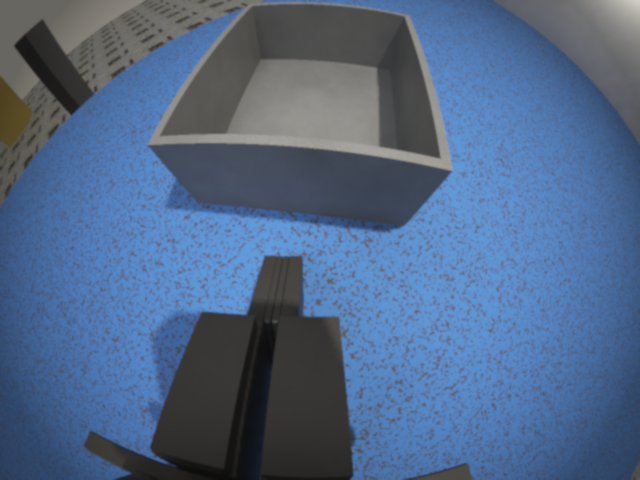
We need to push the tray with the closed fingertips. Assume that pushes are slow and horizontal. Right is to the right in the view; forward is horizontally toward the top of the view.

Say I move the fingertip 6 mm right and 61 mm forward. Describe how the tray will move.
It slides along with almost no turn.

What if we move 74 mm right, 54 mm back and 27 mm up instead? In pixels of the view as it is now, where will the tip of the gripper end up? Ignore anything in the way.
(487, 409)

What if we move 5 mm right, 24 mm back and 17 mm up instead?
(292, 341)
